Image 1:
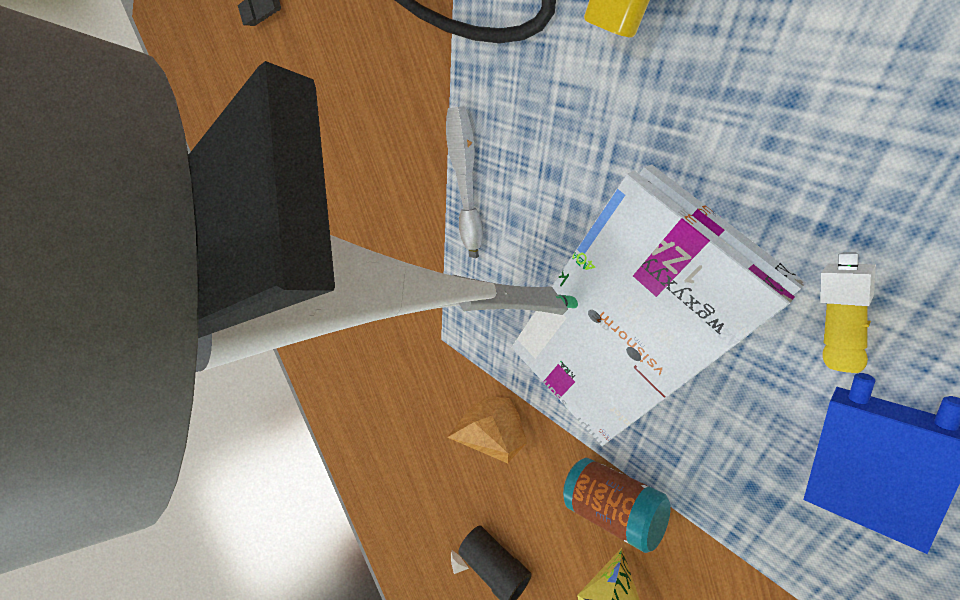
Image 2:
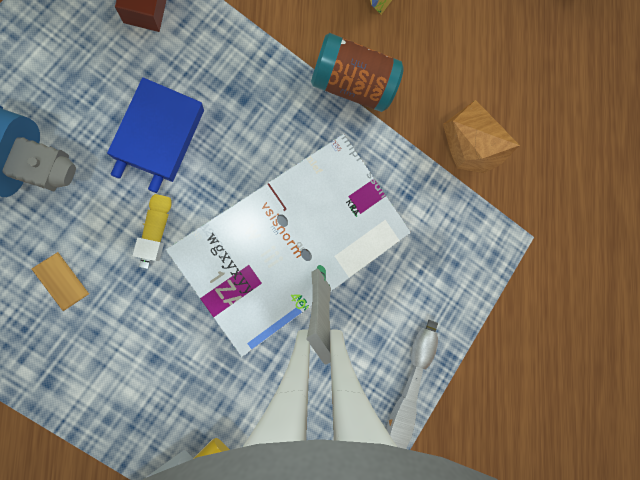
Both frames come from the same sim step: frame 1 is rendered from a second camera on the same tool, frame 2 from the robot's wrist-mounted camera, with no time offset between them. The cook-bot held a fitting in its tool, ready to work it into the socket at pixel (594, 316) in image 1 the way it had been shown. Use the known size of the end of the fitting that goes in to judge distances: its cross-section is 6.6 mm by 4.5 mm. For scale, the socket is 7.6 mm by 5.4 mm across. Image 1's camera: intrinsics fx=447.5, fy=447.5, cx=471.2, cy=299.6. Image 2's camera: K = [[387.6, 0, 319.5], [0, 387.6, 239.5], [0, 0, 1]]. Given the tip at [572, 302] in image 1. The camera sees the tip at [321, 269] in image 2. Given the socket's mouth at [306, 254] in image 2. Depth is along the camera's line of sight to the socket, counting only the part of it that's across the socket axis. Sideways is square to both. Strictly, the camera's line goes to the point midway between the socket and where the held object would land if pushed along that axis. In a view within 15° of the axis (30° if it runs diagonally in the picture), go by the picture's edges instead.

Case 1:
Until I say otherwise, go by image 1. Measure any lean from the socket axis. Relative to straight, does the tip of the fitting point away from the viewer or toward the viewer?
away
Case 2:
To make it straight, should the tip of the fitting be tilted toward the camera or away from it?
The tip should be tilted 18° toward the camera.
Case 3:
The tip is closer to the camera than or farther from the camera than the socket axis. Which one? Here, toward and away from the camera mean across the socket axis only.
Farther
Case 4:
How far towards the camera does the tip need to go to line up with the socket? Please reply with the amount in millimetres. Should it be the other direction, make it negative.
4.5
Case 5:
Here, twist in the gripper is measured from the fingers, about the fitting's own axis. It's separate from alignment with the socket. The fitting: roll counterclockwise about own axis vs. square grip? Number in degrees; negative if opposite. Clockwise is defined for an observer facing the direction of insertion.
31
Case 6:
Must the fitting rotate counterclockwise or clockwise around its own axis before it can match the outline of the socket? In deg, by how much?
2° counterclockwise
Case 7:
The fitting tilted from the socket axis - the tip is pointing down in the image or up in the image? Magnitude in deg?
17° down
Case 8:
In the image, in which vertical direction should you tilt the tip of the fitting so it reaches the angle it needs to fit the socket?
Up
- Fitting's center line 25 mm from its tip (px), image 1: [542, 299]
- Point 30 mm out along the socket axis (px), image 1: [554, 344]
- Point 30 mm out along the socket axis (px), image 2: [314, 252]
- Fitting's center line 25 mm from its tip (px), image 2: [321, 289]
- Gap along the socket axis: 1.1 mm
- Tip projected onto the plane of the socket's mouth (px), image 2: [321, 269]
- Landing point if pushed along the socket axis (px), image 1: [574, 301]
